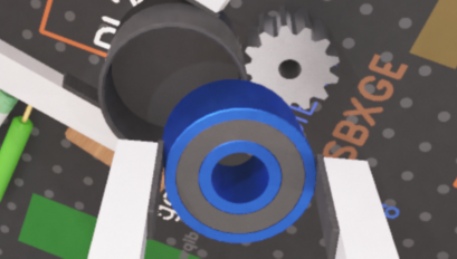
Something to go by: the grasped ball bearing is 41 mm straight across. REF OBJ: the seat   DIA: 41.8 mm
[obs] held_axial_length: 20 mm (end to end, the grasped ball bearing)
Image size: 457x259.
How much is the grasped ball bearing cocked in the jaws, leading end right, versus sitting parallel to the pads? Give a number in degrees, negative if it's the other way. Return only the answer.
-6
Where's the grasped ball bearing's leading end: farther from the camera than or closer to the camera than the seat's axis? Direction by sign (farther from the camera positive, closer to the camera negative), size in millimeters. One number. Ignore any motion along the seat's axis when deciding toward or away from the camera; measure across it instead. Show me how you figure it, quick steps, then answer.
Leading end at [231, 142], seat at [172, 95]
Gap along the axis ≈ 1.7 mm
Pushed straight in, it lands at [230, 139]
Its miss has a component of 45.4 px farther from the camera
Scale that way ≈ 3.04 px/mm
Offset = 45.4 / 3.04 = 14.9 mm
Answer: 14.9
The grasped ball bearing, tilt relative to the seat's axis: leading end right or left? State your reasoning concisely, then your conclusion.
Leading end at [231, 142]
20 mm back along its center line: [239, 177]
If it were straight, that would be at [235, 177]
The difference has a component of 4.3 px right
At about 3.75 px/mm, that's 4.3 / 3.75 = 1.1 mm
Its tail end leans asin(1.1 / 20) = 3° that way, so its leading end points left
Answer: left
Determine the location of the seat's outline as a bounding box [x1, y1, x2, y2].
[104, 29, 243, 157]
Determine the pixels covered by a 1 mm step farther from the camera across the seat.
3.1
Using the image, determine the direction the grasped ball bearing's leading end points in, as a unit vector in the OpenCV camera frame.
[0.06, -0.27, 0.96]
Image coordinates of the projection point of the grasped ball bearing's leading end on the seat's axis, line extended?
[172, 97]
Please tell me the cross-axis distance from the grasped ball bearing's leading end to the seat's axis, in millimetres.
22.4 mm
